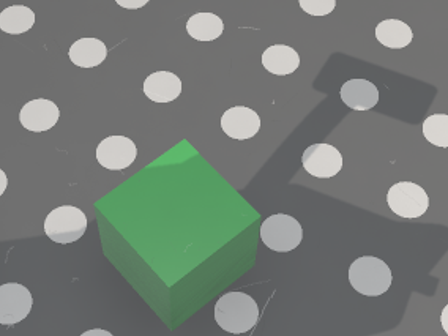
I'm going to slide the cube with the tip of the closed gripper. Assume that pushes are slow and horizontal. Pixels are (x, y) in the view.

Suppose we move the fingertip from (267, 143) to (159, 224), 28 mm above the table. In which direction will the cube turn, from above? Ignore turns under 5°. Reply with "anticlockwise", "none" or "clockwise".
anticlockwise
